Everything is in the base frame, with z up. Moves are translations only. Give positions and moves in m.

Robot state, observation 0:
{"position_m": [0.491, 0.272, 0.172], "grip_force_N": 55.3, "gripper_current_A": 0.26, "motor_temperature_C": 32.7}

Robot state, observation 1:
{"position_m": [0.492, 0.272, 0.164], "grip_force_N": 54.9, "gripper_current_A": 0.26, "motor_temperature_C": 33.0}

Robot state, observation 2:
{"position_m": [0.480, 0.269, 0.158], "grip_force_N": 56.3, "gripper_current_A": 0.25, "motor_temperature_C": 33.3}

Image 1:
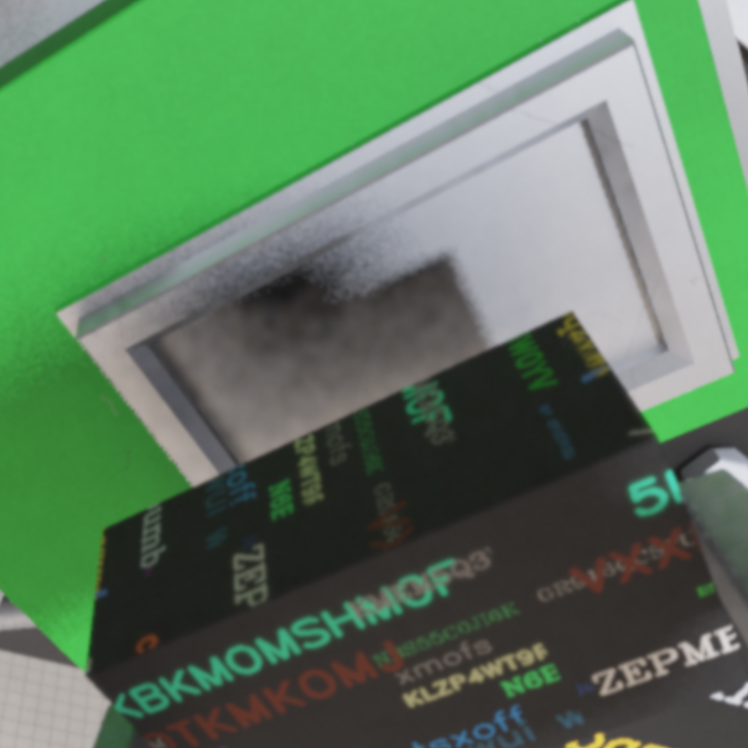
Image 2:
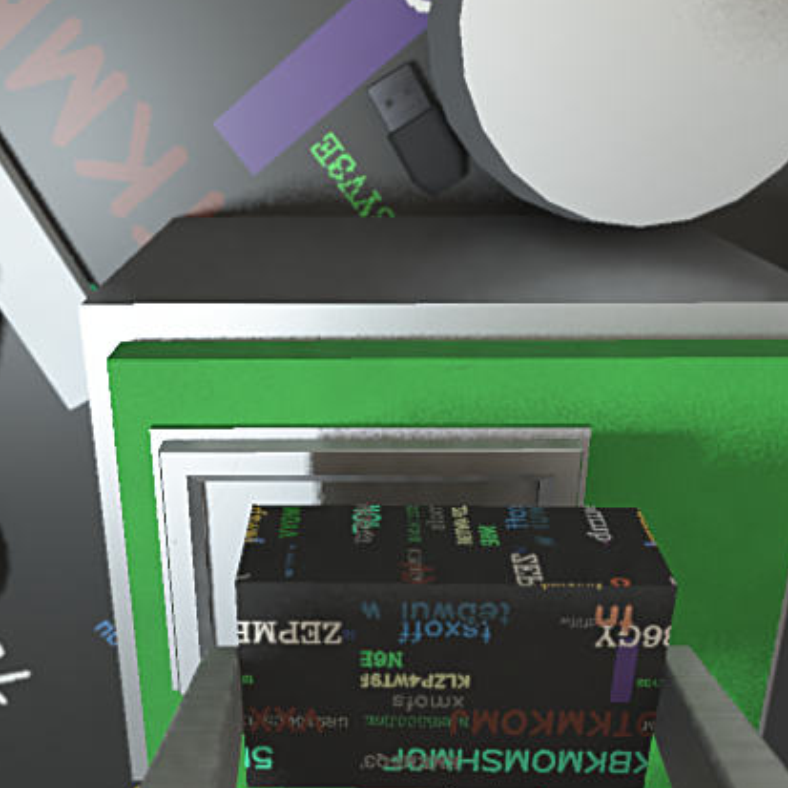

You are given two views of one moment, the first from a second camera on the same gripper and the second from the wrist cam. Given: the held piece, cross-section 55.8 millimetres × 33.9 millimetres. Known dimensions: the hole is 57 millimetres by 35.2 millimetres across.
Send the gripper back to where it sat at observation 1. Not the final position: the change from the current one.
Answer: [0.012, 0.003, 0.006]
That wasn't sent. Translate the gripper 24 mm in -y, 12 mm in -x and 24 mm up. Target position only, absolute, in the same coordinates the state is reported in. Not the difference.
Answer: [0.468, 0.245, 0.182]
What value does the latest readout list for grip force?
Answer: 56.3 N
